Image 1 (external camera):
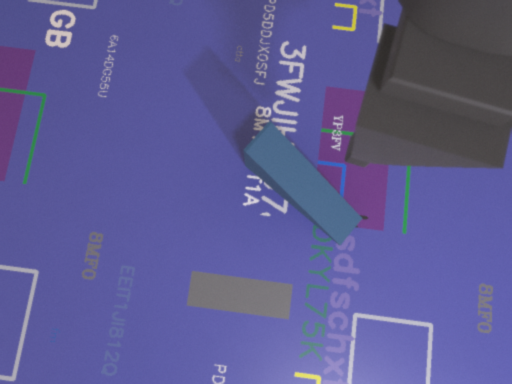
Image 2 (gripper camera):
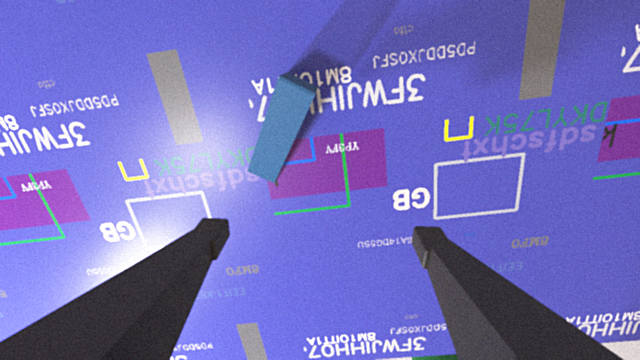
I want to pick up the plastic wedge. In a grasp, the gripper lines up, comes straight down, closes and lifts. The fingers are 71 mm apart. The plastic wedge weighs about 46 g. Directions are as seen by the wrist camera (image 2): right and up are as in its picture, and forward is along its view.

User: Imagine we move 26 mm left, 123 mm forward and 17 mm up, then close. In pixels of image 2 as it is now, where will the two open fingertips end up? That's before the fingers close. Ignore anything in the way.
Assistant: (244, 181) and (332, 185)

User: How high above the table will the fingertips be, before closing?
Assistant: 17 mm

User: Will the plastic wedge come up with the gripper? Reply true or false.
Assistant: false

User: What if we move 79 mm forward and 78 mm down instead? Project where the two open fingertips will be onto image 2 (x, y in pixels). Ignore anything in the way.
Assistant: (266, 326) and (374, 331)

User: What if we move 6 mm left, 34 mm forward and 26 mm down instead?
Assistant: (238, 267) and (379, 273)

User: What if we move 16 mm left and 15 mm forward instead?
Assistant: (204, 221) and (365, 228)

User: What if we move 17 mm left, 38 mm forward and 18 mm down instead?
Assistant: (220, 250) and (357, 256)
